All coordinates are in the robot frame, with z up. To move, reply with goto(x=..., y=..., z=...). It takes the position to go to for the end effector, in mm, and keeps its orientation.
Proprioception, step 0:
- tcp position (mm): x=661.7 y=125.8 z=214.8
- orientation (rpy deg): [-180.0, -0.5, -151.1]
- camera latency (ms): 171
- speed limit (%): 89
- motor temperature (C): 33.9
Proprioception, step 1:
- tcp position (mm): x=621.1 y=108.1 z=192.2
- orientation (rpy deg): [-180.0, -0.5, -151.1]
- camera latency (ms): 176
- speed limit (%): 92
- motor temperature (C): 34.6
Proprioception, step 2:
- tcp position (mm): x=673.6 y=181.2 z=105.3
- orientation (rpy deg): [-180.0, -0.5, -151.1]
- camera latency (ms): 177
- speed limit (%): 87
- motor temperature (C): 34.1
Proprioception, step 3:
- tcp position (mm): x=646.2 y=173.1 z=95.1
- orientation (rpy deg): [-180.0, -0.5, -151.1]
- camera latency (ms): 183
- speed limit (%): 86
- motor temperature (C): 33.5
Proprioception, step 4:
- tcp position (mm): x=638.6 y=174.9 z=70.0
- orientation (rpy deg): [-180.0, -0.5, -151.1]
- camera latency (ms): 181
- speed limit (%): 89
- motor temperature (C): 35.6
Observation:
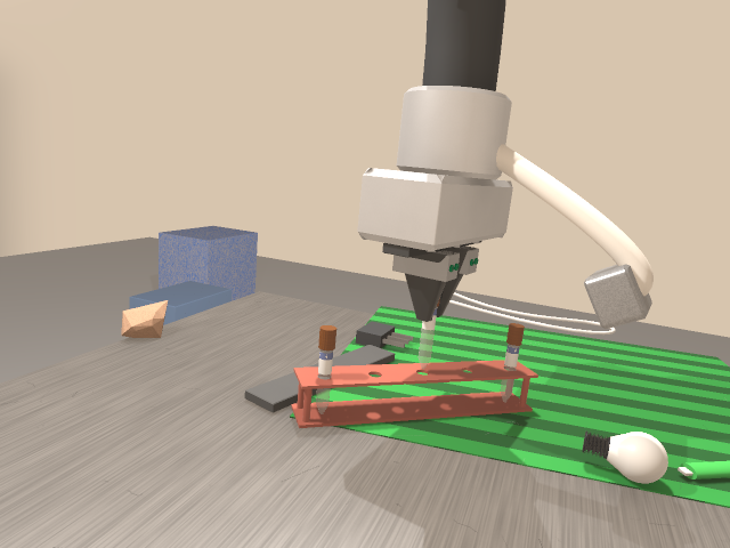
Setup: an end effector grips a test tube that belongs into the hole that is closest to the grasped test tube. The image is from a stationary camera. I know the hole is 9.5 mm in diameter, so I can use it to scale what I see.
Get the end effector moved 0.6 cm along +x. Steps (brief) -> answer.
Now at x=638.6 y=174.9 z=70.0
Move by x=6.0 y=0.0 z=0.0
x: 638.6 + 6.0 = 644.6
y: 174.9 + 0.0 = 174.9
z: 70.0 + 0.0 = 70.0
=> goto(x=644.6, y=174.9, z=70.0)

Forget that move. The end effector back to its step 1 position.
goto(x=621.1, y=108.1, z=192.2)
